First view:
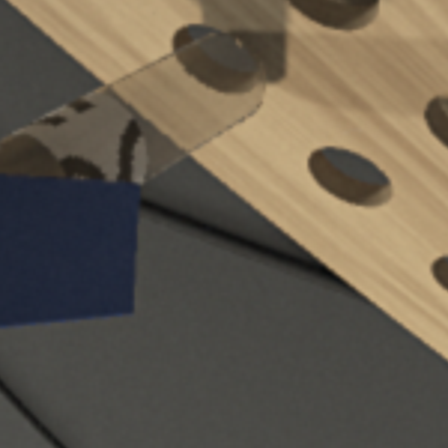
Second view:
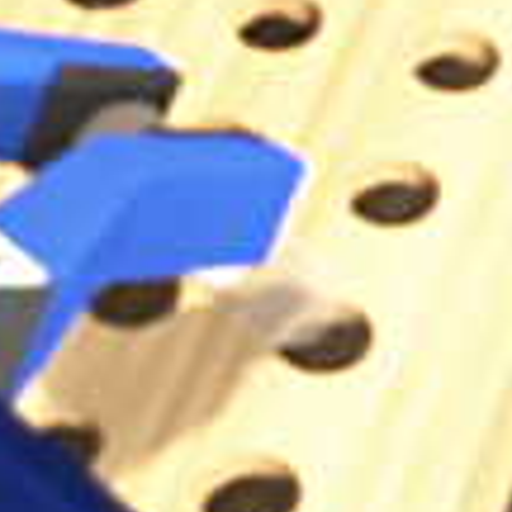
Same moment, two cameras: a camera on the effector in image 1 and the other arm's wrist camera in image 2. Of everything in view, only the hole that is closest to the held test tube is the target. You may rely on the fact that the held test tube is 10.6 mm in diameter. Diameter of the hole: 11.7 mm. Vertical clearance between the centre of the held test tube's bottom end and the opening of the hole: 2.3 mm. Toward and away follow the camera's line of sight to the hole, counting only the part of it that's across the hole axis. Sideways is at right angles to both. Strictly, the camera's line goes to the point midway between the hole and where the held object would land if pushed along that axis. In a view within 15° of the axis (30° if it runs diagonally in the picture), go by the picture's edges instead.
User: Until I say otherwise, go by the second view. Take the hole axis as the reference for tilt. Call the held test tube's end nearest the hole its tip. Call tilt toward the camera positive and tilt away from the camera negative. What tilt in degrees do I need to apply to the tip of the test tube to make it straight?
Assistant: +18°
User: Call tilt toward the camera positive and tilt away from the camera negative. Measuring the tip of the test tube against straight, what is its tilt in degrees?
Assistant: -18°
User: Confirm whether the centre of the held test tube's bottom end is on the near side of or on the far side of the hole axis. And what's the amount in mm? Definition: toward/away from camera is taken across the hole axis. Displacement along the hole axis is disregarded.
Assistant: Far side, 3 mm
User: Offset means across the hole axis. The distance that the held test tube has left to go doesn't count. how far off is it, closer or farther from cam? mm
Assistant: farther, 3 mm
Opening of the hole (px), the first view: (214, 60)
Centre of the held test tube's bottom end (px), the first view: (232, 74)
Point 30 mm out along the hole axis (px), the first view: (91, 266)
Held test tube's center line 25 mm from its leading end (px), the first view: (84, 156)
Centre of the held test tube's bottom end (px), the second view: (297, 304)
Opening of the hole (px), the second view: (324, 336)
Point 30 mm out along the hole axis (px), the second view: (305, 146)
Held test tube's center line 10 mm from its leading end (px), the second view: (261, 273)
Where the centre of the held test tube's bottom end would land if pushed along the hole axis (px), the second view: (299, 317)
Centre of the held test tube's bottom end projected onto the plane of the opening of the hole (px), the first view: (241, 59)
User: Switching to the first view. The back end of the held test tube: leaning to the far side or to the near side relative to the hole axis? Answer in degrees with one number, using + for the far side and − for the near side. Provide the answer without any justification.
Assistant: -18
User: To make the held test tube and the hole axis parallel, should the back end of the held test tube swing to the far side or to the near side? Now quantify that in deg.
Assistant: Far side, 18°
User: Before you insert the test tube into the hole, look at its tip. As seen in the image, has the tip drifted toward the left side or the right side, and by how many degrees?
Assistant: The right side, 20 degrees
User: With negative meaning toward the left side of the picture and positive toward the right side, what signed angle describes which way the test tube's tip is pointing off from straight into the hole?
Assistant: +20°
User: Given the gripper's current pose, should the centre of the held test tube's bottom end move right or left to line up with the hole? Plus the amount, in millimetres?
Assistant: Left, 3 mm
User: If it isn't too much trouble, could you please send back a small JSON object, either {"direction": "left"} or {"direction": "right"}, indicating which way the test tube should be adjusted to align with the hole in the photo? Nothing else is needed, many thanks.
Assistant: {"direction": "left"}
